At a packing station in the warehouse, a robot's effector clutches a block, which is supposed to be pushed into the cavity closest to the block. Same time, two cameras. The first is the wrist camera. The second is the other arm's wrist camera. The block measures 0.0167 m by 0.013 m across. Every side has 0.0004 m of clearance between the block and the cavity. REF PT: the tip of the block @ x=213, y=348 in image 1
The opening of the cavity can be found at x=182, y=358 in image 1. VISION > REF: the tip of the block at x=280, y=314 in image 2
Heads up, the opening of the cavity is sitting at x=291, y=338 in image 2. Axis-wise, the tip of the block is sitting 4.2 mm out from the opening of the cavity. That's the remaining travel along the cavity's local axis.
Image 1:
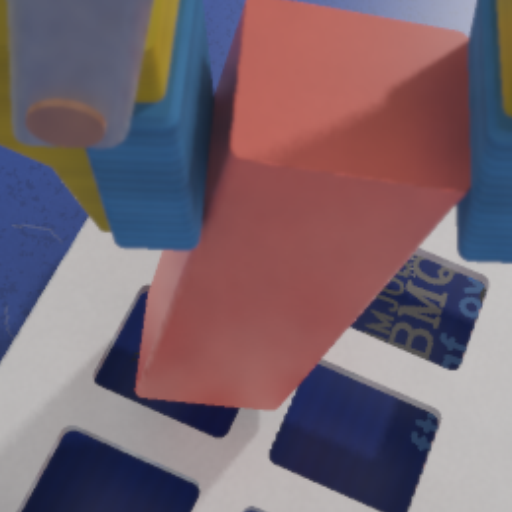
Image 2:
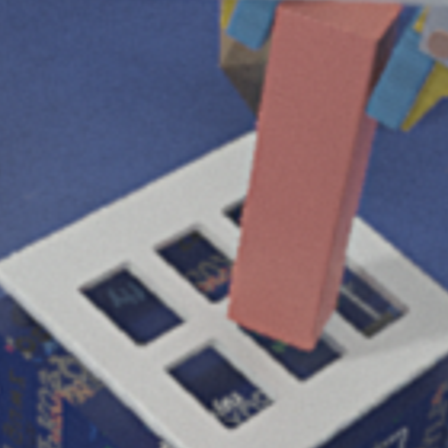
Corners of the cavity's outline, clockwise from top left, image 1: x=143, y=281, x=272, y=337, x=224, y=442, x=88, y=381
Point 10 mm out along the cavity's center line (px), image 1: x=182, y=329
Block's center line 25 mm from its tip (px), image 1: x=253, y=277
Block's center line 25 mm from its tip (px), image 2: x=301, y=204
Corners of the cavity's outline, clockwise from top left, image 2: x=233, y=323, x=282, y=293, x=350, y=352, x=301, y=385
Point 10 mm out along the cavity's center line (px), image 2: x=306, y=301
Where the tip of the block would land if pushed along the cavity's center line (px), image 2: x=274, y=329
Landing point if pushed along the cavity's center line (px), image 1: x=212, y=360

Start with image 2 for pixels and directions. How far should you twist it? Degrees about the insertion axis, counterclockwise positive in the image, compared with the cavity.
-20

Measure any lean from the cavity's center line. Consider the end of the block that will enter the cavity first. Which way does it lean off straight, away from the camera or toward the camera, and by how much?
Toward the camera, 4°

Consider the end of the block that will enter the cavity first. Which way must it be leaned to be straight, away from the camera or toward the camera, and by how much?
Away from the camera, 4°

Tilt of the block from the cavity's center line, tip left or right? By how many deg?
8° right

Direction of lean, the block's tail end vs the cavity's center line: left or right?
Left

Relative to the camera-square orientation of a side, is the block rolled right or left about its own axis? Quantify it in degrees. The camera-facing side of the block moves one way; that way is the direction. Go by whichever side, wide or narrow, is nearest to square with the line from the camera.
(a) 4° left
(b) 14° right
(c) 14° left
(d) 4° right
c

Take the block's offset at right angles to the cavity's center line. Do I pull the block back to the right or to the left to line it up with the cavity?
right

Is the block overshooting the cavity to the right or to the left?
left

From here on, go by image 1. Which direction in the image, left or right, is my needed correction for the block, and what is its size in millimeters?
Left, 3.6 mm

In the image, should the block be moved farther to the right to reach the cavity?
No

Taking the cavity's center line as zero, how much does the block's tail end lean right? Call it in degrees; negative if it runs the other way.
8

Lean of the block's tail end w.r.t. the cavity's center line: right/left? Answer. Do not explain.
Right
